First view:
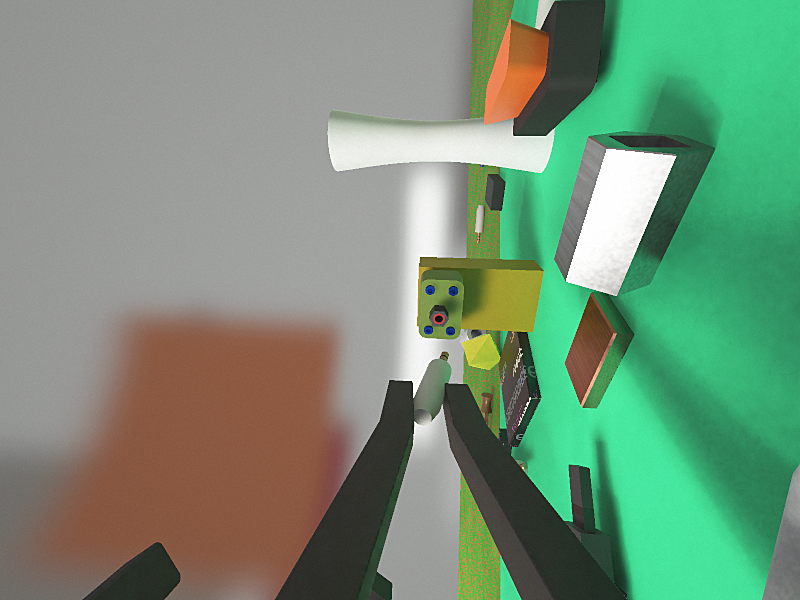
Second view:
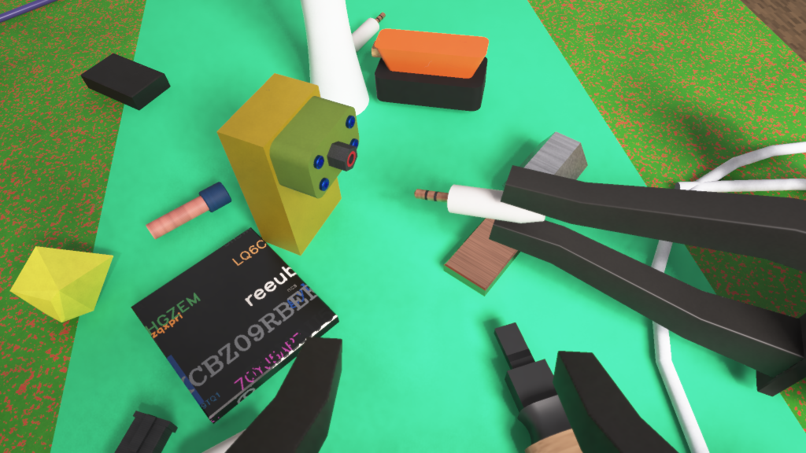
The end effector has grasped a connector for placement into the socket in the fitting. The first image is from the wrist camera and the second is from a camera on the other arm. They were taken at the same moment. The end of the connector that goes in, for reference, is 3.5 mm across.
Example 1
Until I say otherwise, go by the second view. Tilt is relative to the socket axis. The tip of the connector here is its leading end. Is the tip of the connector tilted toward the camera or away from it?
away
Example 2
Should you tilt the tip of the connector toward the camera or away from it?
toward
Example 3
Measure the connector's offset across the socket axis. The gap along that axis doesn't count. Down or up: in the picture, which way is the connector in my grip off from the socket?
down
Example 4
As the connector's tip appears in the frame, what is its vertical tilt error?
Tip tilted down
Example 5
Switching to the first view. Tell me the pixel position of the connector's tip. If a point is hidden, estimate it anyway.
(445, 354)
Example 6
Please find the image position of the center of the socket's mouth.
(438, 319)
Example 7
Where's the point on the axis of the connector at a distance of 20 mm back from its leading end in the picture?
(436, 377)
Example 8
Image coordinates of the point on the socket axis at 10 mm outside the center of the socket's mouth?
(438, 327)
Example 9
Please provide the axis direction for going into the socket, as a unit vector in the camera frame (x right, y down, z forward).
[0.11, -0.39, 0.91]
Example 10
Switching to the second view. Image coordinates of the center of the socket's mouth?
(351, 159)
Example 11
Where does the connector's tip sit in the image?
(415, 193)
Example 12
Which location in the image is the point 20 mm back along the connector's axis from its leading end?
(468, 200)
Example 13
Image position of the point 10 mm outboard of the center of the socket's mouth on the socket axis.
(375, 166)
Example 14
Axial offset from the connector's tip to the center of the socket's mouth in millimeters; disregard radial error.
28 mm
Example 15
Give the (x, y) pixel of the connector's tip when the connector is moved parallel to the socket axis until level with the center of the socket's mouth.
(347, 170)
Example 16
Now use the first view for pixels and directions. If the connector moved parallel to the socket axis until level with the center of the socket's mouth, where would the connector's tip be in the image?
(444, 325)
